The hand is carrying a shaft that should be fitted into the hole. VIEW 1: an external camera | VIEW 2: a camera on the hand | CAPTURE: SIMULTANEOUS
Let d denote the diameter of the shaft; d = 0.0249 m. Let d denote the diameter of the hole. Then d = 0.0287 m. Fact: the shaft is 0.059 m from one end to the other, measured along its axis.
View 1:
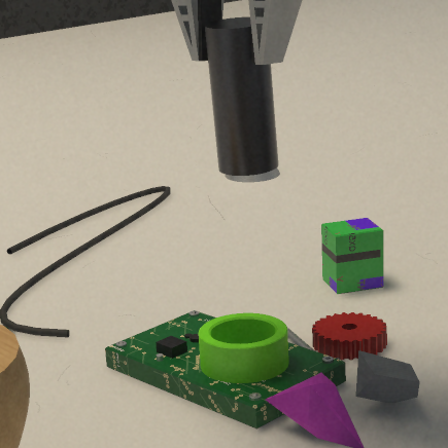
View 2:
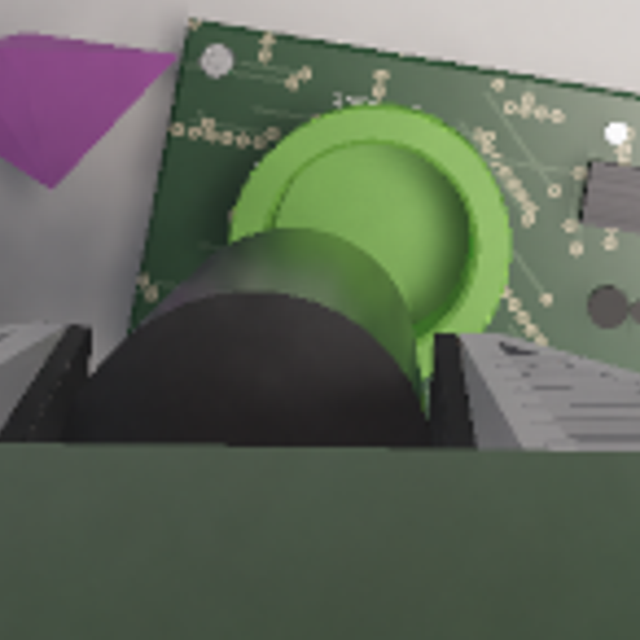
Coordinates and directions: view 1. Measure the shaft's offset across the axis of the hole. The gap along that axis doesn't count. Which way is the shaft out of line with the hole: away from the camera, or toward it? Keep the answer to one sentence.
It is out of line toward the camera.
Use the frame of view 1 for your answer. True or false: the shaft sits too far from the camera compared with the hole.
False
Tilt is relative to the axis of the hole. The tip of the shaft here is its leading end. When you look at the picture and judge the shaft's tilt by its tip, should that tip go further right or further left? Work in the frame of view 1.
The tip should go further left.
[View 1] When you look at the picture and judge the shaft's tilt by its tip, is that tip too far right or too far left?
The tip is too far right.
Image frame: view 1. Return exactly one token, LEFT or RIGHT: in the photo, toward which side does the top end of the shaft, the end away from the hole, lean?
LEFT
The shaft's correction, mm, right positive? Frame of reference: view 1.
-5.9 mm
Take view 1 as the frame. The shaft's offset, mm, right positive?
5.9 mm
